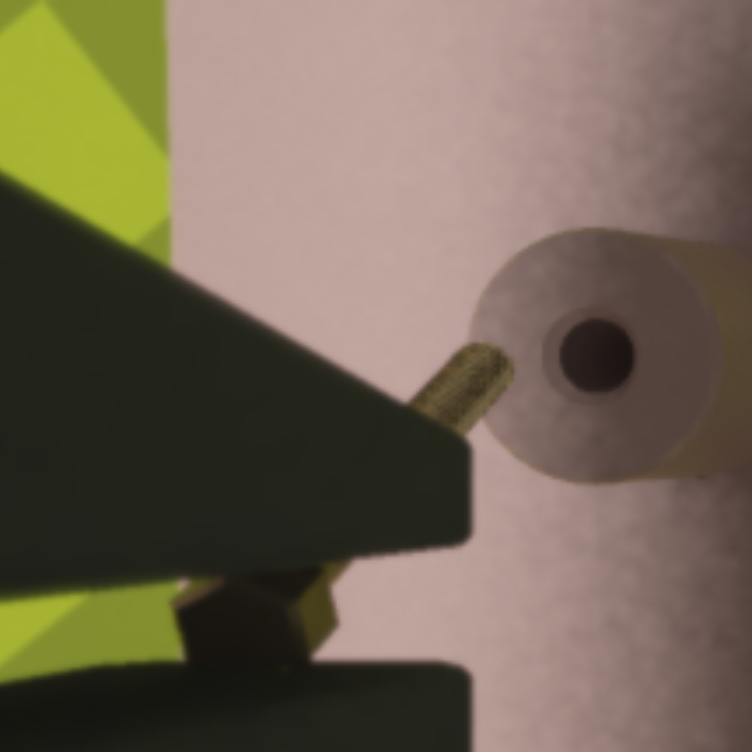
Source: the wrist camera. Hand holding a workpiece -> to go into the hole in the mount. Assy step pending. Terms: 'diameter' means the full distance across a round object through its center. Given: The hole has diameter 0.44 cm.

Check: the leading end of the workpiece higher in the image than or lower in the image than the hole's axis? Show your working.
Tip at [485, 366], hole at [590, 356]
Gap along the axis ≈ 10.2 mm
Pushed straight in, it lands at [592, 368]
Its miss has a component of 12.7 px toward the bottom of the picture
Scale that way ≈ 17.53 px/mm
Offset = 12.7 / 17.53 = 0.7 mm
=> Lower
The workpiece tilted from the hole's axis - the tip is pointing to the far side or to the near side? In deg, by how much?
11° to the far side
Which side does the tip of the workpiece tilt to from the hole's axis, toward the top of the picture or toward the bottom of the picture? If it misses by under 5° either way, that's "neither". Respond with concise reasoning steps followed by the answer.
Tip at [485, 366]
20 mm back along its center line: [306, 560]
If it were straight, that would be at [196, 360]
The difference has a component of 199.5 px toward the bottom of the picture
At about 23.72 px/mm, that's 199.5 / 23.72 = 8.4 mm
Its tail end leans asin(8.4 / 20) = 25° that way, so its tip points toward the top of the picture
=> Up
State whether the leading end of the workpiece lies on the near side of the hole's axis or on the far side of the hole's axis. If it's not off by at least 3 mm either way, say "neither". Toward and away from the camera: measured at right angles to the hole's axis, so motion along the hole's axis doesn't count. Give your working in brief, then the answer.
Tip at [485, 366], hole at [590, 356]
Gap along the axis ≈ 10.2 mm
Pushed straight in, it lands at [592, 368]
Its miss has a component of 2.0 px to the near side
Scale that way ≈ 17.53 px/mm
Offset = 2.0 / 17.53 = 0.1 mm
=> neither
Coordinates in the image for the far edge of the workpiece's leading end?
[454, 367]
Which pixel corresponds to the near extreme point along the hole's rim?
[628, 357]
